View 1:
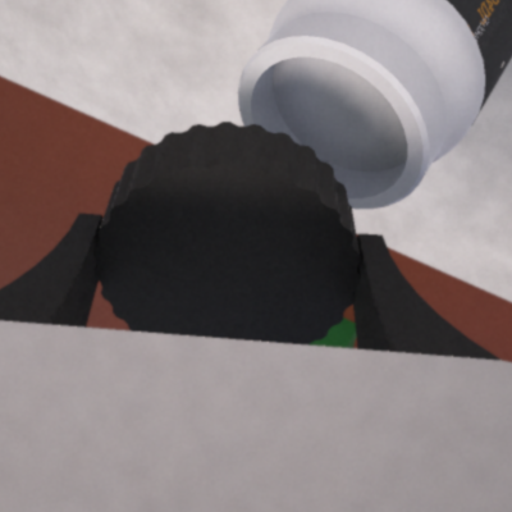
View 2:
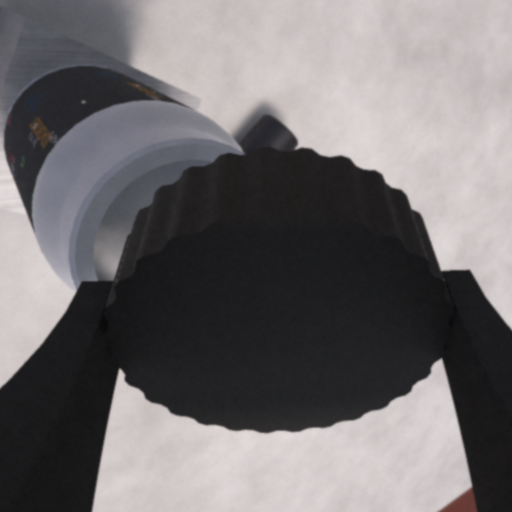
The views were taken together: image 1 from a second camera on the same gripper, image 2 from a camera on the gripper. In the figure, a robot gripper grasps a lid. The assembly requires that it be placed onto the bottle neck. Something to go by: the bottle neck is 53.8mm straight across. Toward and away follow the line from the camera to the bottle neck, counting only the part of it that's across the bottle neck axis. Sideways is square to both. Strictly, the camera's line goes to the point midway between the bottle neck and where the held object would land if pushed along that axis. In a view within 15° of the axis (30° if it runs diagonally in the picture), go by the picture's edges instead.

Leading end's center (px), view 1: [229, 230]
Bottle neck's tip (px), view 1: [324, 132]
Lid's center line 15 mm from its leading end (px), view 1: [225, 271]
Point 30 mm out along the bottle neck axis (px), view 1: [265, 208]
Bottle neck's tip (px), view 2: [189, 247]
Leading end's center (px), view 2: [281, 276]
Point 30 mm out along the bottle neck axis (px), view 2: [242, 303]
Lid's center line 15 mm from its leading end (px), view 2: [283, 338]
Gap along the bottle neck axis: 35 mm
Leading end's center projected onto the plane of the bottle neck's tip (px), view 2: [211, 216]
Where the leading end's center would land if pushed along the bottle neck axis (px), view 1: [299, 142]

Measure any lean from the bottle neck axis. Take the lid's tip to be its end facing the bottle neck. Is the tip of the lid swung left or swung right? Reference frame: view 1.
It's swung left.

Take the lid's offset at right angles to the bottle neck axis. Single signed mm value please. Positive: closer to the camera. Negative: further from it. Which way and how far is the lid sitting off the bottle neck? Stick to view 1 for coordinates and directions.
-9

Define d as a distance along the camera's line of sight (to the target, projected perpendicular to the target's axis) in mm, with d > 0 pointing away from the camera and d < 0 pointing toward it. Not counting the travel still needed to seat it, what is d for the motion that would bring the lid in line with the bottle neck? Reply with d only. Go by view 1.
-9

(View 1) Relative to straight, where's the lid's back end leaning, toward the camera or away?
It's leaning toward the camera.

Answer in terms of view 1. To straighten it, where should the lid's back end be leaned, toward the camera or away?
It should be leaned away from the camera.

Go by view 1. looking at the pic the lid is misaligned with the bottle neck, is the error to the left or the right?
to the left
